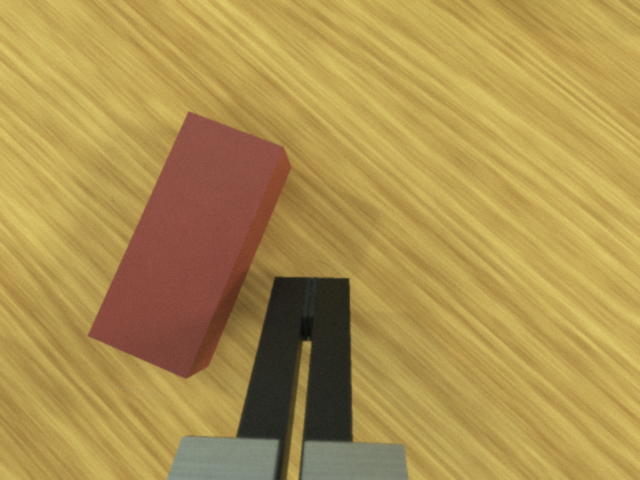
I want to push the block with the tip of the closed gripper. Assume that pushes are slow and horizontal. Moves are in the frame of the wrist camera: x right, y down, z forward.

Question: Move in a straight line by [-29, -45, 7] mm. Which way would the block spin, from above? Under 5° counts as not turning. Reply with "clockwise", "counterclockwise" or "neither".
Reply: counterclockwise

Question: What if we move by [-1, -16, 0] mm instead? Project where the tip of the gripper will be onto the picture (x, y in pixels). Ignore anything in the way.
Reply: [310, 245]

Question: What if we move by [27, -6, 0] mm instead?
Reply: [386, 273]

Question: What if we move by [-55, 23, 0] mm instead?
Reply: [163, 349]

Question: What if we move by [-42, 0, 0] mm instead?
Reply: [198, 288]
